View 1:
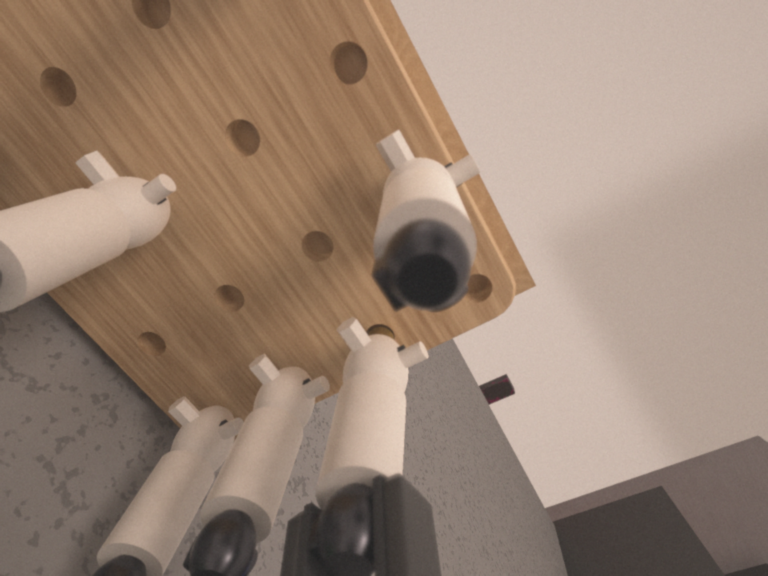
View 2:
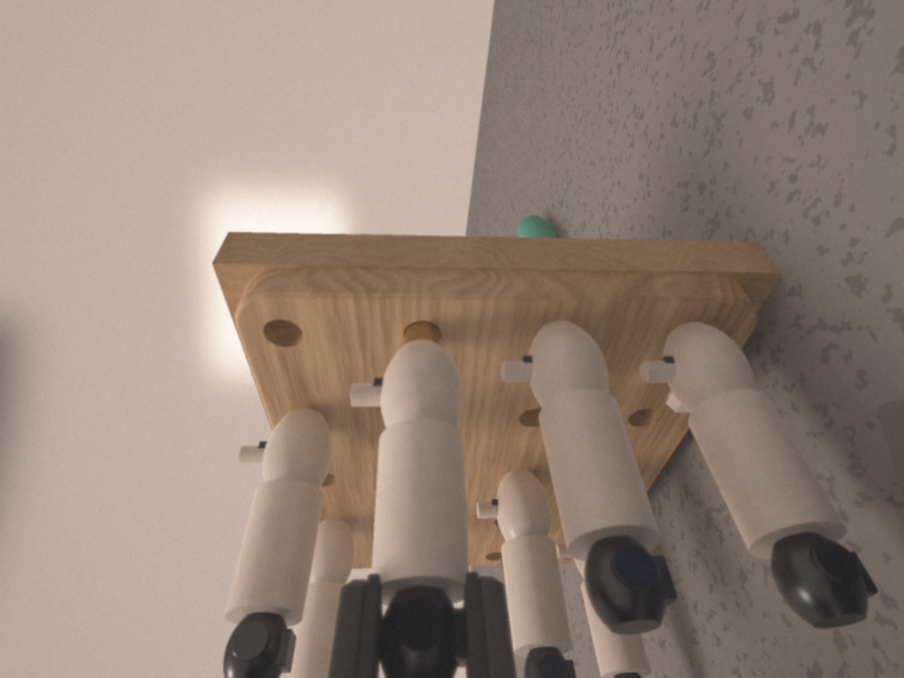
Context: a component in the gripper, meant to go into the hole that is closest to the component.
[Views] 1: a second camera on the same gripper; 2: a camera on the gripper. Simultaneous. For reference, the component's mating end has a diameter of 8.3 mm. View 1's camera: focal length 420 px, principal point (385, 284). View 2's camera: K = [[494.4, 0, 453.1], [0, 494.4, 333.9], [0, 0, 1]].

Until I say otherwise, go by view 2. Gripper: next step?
It's lined up and straight, so guide it straight in.

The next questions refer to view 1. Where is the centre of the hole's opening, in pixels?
(379, 336)

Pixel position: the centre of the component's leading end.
(380, 338)

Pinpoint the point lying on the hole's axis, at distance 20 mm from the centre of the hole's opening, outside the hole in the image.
(375, 374)

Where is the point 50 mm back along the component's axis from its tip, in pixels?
(363, 461)

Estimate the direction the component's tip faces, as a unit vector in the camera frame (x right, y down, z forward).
[0.06, -0.39, 0.92]

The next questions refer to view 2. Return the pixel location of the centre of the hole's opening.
(422, 334)

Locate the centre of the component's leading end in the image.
(422, 334)

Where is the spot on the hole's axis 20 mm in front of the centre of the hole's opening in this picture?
(422, 399)

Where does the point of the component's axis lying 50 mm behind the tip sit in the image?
(421, 538)

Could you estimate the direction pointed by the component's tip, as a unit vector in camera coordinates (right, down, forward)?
[-0.04, -0.71, 0.70]

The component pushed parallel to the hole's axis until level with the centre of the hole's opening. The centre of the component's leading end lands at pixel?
(422, 333)

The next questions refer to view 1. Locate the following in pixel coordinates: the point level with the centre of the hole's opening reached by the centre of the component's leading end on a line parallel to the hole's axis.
(380, 337)
